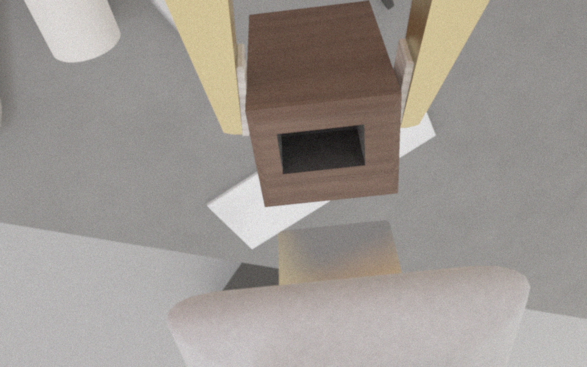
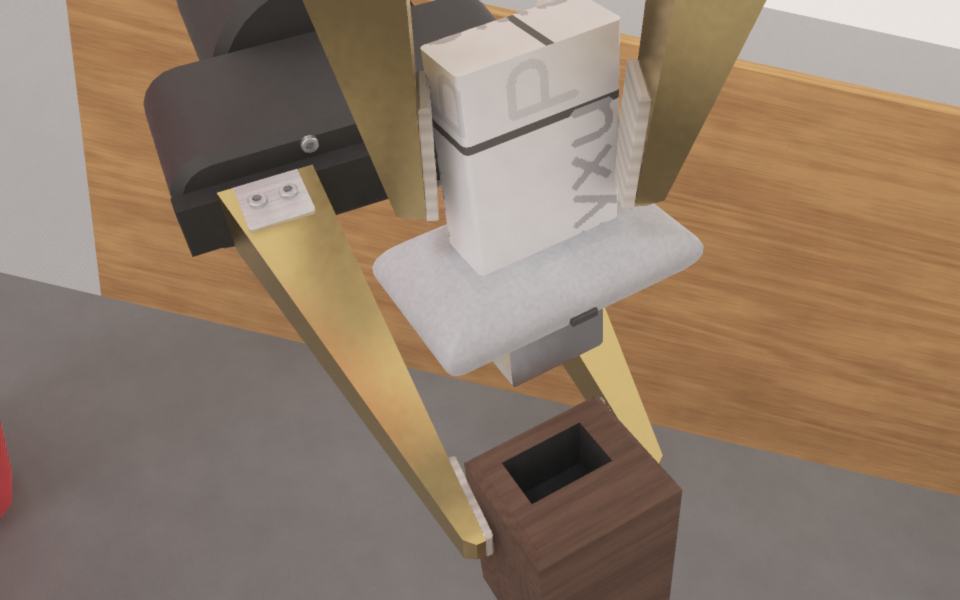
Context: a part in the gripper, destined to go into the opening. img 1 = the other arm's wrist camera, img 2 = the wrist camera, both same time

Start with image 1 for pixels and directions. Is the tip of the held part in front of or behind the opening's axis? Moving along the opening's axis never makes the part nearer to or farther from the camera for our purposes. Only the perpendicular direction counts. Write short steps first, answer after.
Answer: Image 1: tip at (334, 246), opening at (322, 150)
Image 2: tip at (541, 347), opening at (556, 461)
Let g be the gap along the axis, d the offset away from image 1's camera, and s the offset to the right in image 1
s ≈ 0.0 mm
In image 1 it looks 16.3 mm out along the axis: 0.63 g + 0.77 d = 16.3
In image 2 it looks 19.4 mm out along the axis: 0.59 g - 0.68 d + 0.43 s = 19.4
Solving: g = 29.5 mm, d = -3.0 mm
Answer: in front
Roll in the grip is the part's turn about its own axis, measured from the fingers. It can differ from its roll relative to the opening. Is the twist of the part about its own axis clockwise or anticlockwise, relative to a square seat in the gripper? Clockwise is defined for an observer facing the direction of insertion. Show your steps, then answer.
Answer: Across its tip, its midline runs from (284, 251) to (385, 241)
Square in the fingers, that would run from (286, 236) to (380, 256)
So it's rolled about 25° anticlockwise
Answer: anticlockwise
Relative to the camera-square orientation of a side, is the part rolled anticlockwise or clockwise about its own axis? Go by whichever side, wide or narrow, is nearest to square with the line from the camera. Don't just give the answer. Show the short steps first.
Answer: Across its tip, its midline runs from (284, 251) to (385, 241)
Square to the camera, that would run from (284, 252) to (385, 240)
So it's rolled about 2° clockwise
Answer: clockwise
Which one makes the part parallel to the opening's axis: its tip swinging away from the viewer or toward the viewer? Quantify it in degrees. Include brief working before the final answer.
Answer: Tip at (334, 246)
20 mm back along its center line: (349, 354)
If it were straight, that would be at (349, 355)
The difference has a component of 0.5 px toward the viewer
At about 3.66 px/mm, that's 0.5 / 3.66 = 0.1 mm
Its back end leans asin(0.1 / 20) = 0° that way
Answer: 0 degrees
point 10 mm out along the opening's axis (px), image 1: (326, 181)
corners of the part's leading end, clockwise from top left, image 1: (280, 230), (385, 220), (385, 261), (287, 271)
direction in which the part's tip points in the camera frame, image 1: [-0.04, -0.67, 0.74]
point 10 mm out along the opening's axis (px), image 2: (555, 429)
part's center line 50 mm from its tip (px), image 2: (524, 87)
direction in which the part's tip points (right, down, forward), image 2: [0.09, 0.73, 0.68]
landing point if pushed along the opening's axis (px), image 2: (547, 451)
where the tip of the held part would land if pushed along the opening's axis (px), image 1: (320, 139)
